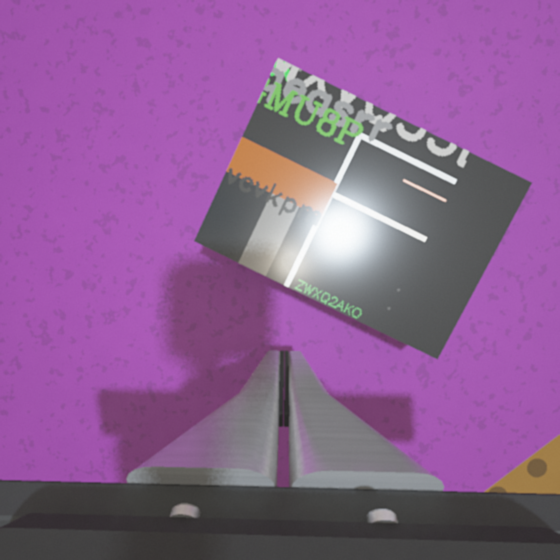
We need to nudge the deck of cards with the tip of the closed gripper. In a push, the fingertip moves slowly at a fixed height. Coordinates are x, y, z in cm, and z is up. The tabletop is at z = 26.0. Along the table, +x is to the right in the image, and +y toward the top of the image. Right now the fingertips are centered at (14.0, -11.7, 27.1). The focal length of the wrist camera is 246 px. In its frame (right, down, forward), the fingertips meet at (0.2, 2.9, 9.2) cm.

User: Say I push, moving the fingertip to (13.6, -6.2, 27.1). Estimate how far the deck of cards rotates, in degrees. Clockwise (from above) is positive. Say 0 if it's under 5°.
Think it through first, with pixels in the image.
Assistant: The push goes from (284, 356) to (273, 207).
In the image, it goes mostly up.
The center of mass is at (352, 218).
The push's line passes left of the center of mass.
Pushing up, left of the center of mass, turns it clockwise.
Answer: 28

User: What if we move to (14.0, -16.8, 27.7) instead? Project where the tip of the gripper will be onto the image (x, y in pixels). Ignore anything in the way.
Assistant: (284, 501)

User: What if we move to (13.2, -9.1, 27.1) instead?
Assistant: (263, 287)
